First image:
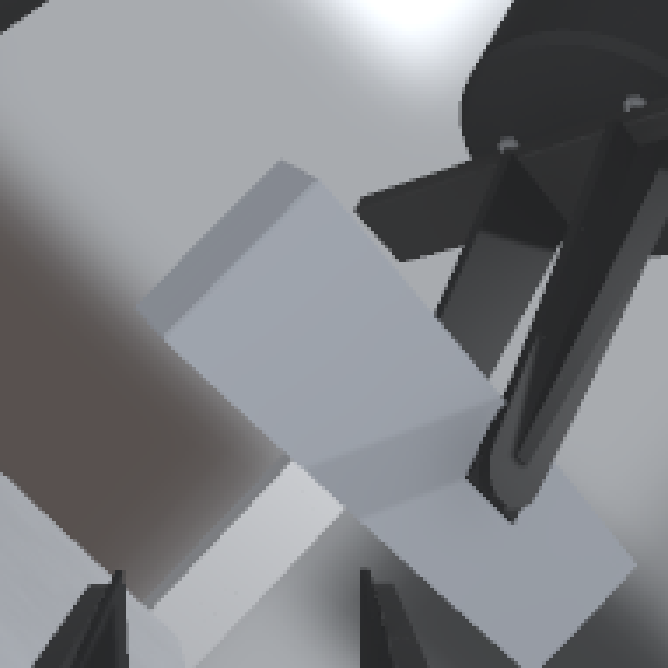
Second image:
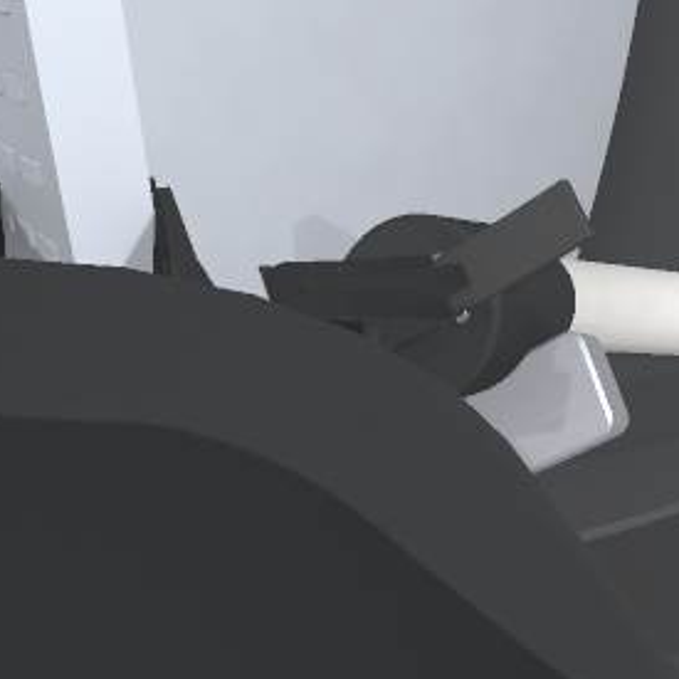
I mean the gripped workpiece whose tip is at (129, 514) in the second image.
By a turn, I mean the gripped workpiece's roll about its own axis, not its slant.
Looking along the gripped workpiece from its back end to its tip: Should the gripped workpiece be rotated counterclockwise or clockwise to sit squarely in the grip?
clockwise
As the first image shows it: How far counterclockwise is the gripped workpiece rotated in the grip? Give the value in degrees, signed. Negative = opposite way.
-30
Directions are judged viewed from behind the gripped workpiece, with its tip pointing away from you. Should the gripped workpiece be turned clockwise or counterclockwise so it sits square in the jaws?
clockwise
